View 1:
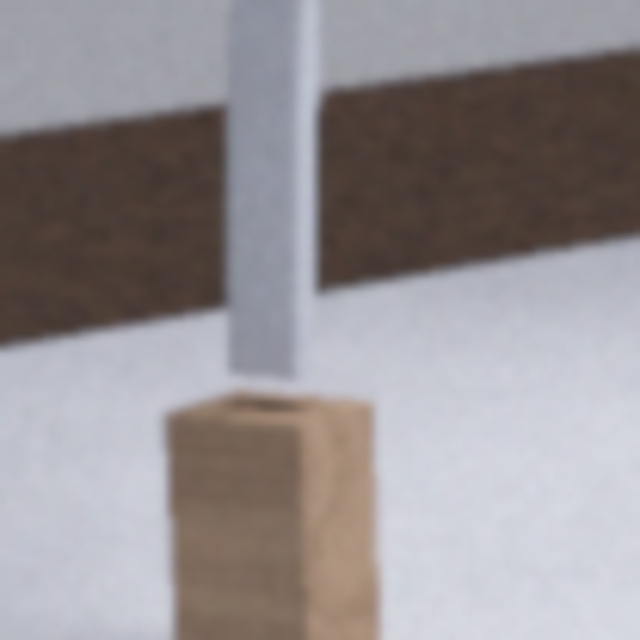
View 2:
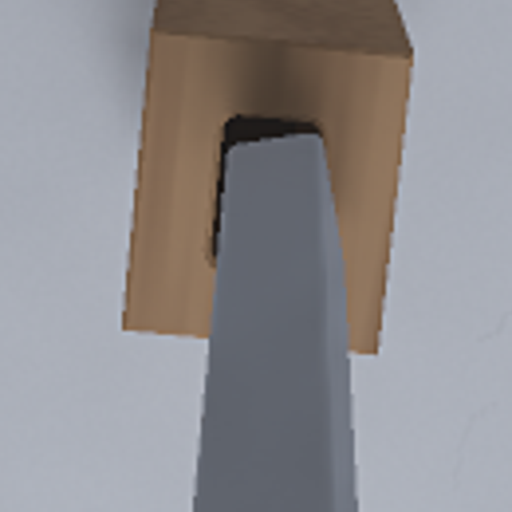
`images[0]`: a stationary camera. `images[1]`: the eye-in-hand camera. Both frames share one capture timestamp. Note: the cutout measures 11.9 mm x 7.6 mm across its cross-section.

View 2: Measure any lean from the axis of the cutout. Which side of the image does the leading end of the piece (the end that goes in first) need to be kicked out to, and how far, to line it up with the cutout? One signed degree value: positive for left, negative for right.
1.8°
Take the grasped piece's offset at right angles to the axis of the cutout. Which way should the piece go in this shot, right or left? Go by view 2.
It should go left.
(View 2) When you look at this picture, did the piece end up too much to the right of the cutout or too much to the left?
right
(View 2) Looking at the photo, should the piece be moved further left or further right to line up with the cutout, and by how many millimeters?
Further left, 1.4 mm
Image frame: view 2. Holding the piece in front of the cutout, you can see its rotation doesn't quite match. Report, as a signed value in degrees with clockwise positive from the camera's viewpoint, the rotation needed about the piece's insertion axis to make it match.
+15.8 degrees
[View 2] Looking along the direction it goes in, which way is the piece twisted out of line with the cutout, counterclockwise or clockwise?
It's twisted 15.8° counterclockwise out of line.
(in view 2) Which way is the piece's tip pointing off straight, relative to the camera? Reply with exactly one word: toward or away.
toward
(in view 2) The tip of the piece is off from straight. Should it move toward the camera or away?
away
